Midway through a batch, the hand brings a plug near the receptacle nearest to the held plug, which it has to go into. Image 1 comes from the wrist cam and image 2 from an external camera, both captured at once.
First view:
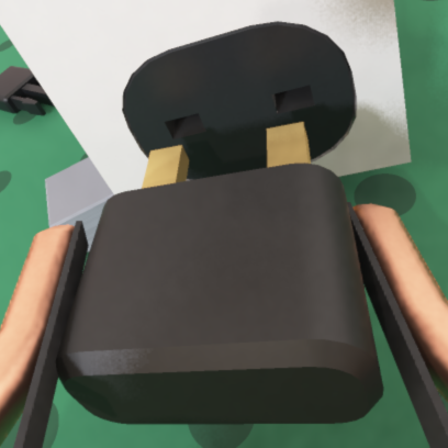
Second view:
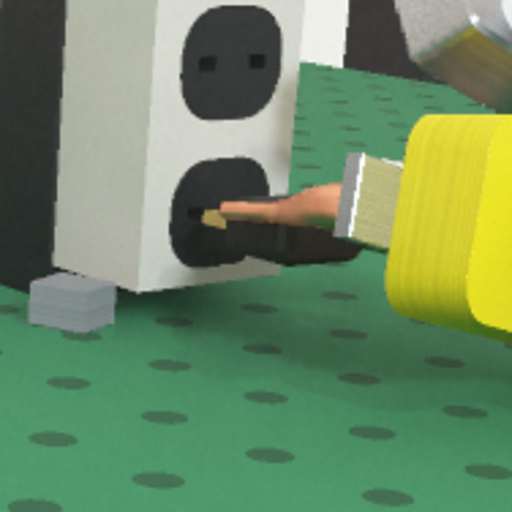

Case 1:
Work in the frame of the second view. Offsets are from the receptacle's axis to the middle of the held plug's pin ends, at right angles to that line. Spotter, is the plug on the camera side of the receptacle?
Yes

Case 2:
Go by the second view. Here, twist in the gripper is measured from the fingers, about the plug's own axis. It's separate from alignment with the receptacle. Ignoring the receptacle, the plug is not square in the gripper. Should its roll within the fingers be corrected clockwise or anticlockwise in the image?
Clockwise

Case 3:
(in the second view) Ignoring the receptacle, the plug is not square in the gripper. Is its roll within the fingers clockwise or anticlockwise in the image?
Anticlockwise

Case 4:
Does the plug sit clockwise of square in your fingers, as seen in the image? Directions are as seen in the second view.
No

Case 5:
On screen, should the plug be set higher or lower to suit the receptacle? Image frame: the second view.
lower

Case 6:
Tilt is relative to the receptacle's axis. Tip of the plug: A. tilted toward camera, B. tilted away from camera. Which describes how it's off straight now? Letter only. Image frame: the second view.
B

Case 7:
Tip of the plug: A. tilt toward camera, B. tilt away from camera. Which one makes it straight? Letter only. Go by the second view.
A

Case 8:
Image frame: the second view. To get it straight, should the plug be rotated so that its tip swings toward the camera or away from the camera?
Toward the camera
